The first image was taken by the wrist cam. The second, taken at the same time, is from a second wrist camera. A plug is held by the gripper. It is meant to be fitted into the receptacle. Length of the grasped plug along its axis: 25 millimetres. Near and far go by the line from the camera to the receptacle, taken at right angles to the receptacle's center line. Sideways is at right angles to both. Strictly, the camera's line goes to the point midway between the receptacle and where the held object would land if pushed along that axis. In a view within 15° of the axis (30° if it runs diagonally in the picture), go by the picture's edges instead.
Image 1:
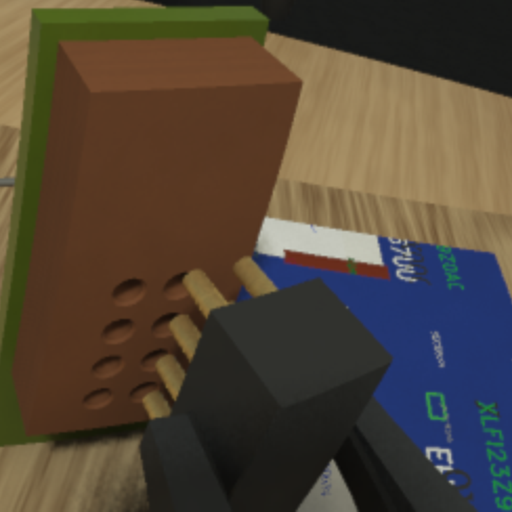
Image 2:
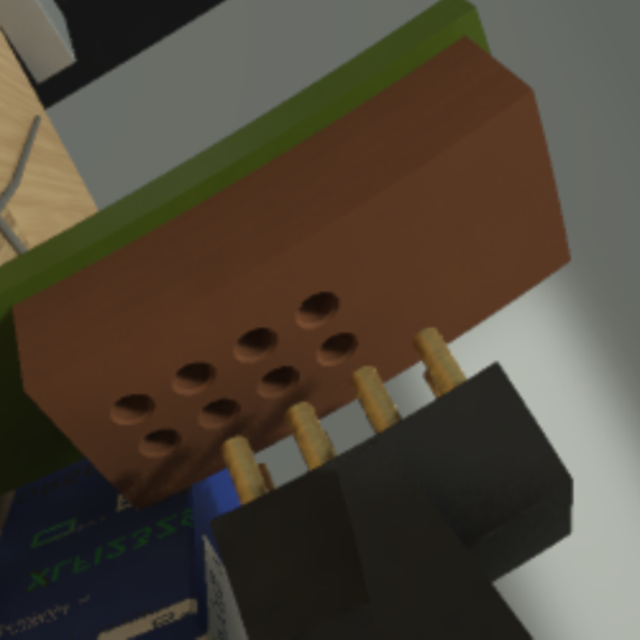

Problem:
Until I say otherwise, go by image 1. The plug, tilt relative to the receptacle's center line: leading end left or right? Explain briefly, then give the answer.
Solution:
Leading end at (195, 336)
20 mm back along its center line: (267, 440)
If it were straight, that would be at (250, 446)
The difference has a component of 18.5 px right
At about 8.24 px/mm, that's 18.5 / 8.24 = 2.2 mm
Its rear end leans asin(2.2 / 20) = 6° that way, so its leading end points left
Answer: left
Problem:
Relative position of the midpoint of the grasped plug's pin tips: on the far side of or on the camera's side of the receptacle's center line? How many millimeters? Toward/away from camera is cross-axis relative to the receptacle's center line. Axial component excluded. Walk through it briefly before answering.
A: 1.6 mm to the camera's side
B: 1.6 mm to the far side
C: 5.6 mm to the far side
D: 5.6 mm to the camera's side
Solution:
Image 1: leading end at (195, 336), receptacle at (137, 346)
Image 2: leading end at (337, 408), receptacle at (237, 381)
Let g be the gap along the axis, d the offset away from image 1's camera, and s the offset to the right in image 1
s ≈ 8.2 mm
In image 1 it looks 2.3 mm out along the axis: 0.79 g + 0.61 d - 0.03 s = 2.3
In image 2 it looks 9.4 mm across the axis (right is positive): -0.8 d + 0.6 s = 9.4
Solving: g = 7.5 mm, d = -5.6 mm
Answer: D
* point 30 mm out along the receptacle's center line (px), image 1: (203, 507)
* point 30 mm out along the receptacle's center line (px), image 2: (318, 591)
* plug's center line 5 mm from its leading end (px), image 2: (354, 442)
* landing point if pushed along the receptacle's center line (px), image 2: (315, 364)
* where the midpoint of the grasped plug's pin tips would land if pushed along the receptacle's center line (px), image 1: (177, 301)
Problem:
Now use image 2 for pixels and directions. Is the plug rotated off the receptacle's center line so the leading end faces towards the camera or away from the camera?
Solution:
towards
